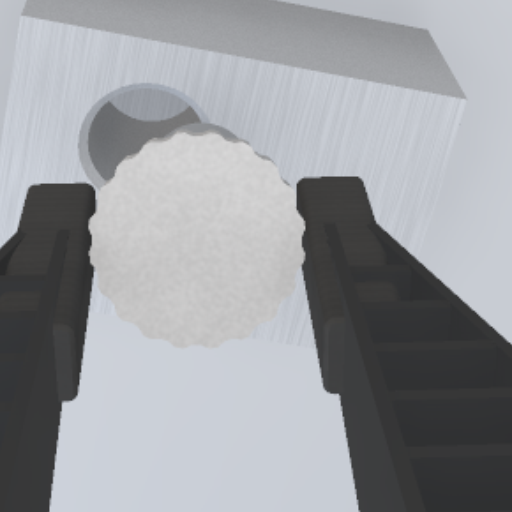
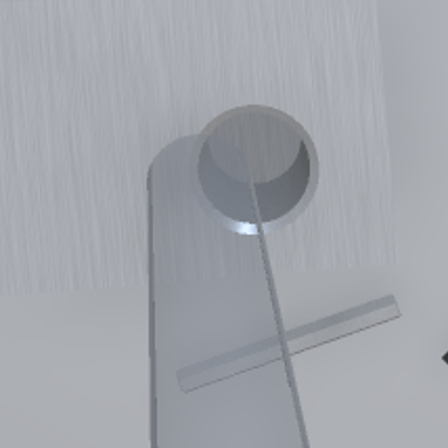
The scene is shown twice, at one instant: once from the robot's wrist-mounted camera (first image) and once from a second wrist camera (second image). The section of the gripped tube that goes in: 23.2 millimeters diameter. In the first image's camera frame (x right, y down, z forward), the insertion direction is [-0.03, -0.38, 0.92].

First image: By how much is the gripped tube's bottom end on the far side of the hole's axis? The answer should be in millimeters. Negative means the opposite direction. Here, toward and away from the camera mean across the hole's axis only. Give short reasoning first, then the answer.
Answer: Leading end at (200, 176), hole at (146, 147)
Gap along the axis ≈ 8.1 mm
Pushed straight in, it lands at (200, 160)
Its miss has a component of 12.6 px farther from the camera
Scale that way ≈ 4.13 px/mm
Offset = 12.6 / 4.13 = 3.1 mm
So: 3.1
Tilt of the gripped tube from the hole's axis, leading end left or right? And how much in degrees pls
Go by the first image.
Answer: right, 2 deg
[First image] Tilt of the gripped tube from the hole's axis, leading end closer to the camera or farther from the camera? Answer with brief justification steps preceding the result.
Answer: If it were straight, the gripped tube would be seen about 25° from end-on
It's seen about 5° from end-on
Its rear end leans 25 - 5 = 20° closer to the camera, so its leading end points farther from the camera
So: farther
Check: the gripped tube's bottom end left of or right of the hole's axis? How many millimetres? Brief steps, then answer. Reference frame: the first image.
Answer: Leading end at (200, 176), hole at (146, 147)
Gap along the axis ≈ 8.1 mm
Pushed straight in, it lands at (200, 160)
Its miss has a component of 53.8 px right
Scale that way ≈ 4.53 px/mm
Offset = 53.8 / 4.53 = 11.9 mm
So: right, 11.9 mm
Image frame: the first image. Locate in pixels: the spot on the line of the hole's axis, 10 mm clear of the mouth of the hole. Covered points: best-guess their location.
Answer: (145, 166)
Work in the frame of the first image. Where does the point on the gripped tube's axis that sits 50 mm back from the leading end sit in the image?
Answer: (199, 200)
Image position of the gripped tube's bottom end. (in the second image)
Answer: (198, 177)
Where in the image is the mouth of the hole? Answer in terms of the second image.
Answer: (254, 169)
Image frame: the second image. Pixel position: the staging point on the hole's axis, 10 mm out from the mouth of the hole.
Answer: (253, 179)
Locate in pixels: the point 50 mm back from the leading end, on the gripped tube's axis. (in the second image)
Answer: (216, 330)
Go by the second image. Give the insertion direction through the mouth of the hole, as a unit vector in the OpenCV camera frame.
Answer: [0.01, -0.03, 1.00]
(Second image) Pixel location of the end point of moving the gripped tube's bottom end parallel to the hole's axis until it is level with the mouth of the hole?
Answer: (201, 170)
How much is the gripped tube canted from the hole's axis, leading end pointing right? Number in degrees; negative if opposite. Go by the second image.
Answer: -7
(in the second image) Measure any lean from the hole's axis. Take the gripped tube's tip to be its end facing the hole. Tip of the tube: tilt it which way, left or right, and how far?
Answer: 7° to the right
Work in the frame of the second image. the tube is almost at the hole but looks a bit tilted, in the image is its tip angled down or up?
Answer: its tip is angled up.
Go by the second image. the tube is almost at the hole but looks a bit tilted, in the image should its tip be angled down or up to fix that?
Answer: its tip should be angled down.
